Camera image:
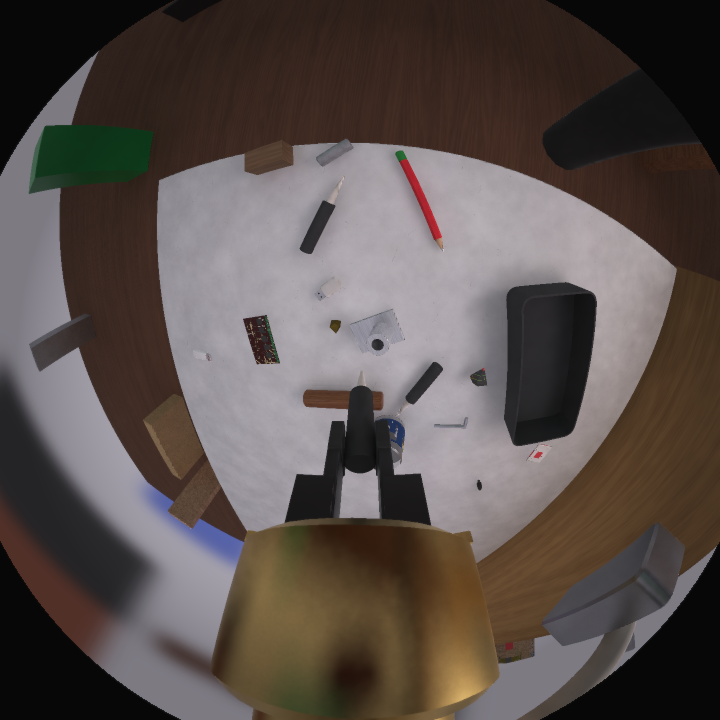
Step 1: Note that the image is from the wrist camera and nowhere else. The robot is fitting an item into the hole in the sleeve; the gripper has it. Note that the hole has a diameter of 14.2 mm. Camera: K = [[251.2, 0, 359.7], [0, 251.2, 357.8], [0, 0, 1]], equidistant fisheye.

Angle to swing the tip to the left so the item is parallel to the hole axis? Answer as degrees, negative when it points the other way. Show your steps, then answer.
Tip at (361, 371)
50 mm back along its center line: (361, 404)
If it were straight, that would be at (347, 405)
The difference has a component of 12.3 px to the right
At about 1.42 px/mm, that's 12.3 / 1.42 = 8.7 mm
Its tail end leans asin(8.7 / 50) = 10° that way, so its tip points to the left
Final answer: -10
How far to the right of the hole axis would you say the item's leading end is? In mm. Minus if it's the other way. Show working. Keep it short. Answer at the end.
Tip at (361, 371), hole at (377, 344)
Gap along the axis ≈ 71.3 mm
Pushed straight in, it lands at (374, 340)
Its miss has a component of 4.4 px to the left
Scale that way ≈ 0.89 px/mm
Offset = 4.4 / 0.89 = 4.9 mm
Final answer: -4.9
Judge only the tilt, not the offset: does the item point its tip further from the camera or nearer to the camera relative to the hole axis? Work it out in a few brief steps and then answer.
If it were straight, the item would be seen about 32° from end-on
It's seen about 27° from end-on
Its tail end leans 32 - 27 = 5° nearer to the camera, so its tip points further from the camera
Final answer: further
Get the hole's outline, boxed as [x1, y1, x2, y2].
[371, 339, 383, 350]
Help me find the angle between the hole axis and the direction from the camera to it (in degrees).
25°
